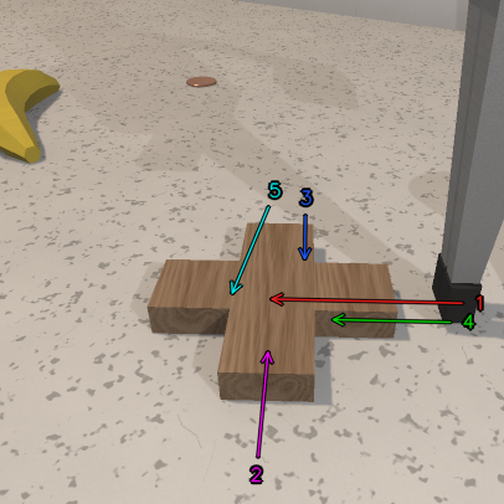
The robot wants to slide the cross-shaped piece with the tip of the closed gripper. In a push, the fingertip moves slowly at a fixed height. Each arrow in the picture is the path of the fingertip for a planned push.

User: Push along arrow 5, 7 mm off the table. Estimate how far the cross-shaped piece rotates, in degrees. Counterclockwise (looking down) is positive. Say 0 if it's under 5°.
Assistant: 23
